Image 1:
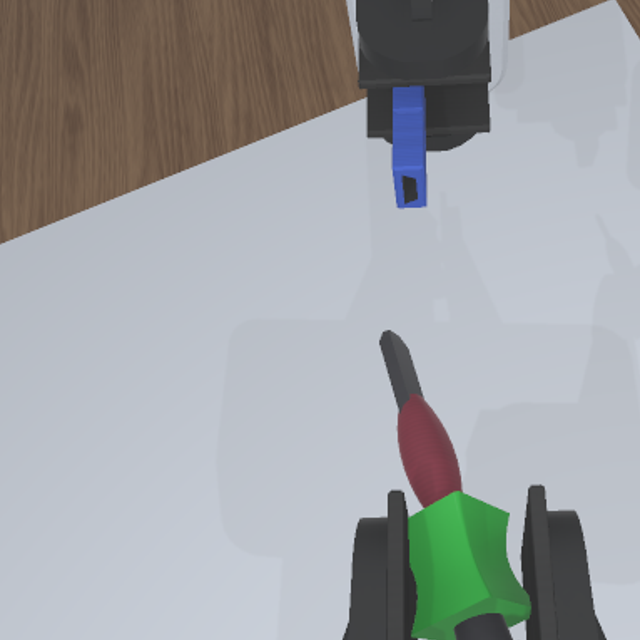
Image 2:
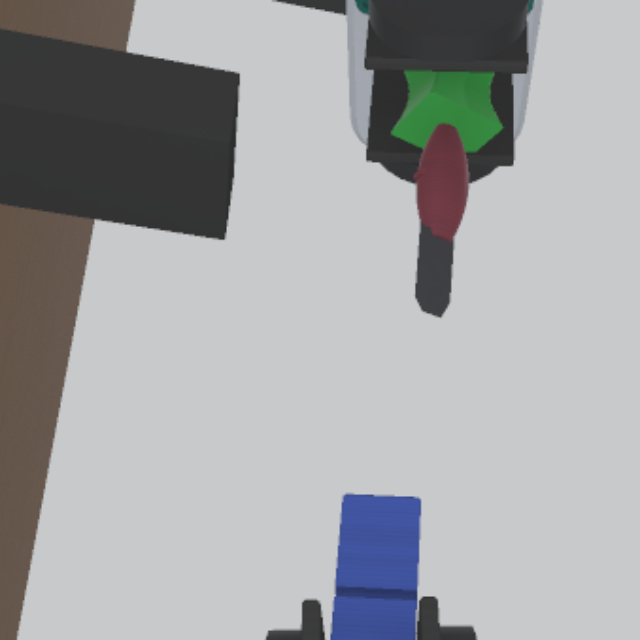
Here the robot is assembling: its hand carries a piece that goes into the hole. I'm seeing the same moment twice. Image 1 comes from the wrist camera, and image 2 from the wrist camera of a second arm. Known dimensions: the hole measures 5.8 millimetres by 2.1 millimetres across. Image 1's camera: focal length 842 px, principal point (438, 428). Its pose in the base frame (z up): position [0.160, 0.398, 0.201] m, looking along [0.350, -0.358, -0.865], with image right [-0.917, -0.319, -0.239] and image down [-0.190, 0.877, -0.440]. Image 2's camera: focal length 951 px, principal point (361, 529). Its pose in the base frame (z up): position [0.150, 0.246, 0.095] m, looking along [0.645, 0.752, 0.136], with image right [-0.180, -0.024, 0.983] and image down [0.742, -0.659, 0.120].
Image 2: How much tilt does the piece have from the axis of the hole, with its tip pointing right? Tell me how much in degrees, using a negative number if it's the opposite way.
-1
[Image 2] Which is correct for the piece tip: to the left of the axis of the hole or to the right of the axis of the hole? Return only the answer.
right
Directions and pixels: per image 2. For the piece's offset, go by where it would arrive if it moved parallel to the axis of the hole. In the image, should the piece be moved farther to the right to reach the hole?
No
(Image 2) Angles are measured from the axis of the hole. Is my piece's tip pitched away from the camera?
Yes.
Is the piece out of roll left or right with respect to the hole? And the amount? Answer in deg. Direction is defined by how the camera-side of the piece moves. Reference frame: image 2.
right, 32°
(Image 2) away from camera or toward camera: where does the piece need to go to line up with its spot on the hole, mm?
toward camera, 2.0 mm
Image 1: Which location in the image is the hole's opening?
(410, 189)
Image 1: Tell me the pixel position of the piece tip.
(391, 334)
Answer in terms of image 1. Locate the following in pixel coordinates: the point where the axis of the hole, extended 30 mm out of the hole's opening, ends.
(411, 362)
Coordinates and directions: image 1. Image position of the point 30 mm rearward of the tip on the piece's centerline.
(457, 551)
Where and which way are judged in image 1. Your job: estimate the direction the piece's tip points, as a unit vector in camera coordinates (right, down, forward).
[-0.26, -0.83, 0.49]
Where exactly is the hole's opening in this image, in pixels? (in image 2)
(382, 504)
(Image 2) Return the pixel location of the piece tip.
(433, 313)
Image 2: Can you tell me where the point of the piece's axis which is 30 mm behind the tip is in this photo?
(448, 107)
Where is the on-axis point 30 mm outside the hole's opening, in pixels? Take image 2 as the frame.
(395, 294)
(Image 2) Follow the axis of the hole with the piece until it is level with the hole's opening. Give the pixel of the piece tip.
(426, 515)
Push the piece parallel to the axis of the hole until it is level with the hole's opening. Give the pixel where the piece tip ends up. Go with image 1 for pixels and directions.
(392, 165)
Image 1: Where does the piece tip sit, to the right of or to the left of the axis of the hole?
left
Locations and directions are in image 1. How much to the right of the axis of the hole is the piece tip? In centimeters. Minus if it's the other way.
-0.25
